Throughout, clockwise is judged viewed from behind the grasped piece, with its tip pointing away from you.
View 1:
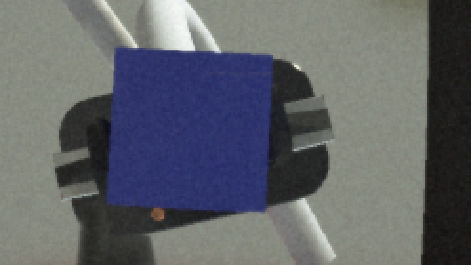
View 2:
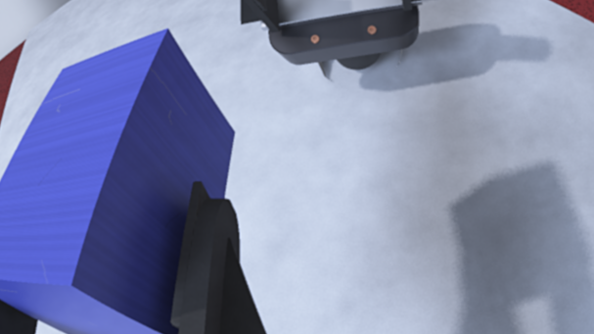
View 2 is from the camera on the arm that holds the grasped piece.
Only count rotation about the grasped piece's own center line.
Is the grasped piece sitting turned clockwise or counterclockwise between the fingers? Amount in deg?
Counterclockwise, 15 degrees

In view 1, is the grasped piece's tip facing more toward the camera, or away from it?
Toward

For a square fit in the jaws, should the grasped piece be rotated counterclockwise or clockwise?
Clockwise

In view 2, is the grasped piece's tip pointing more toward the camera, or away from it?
Away
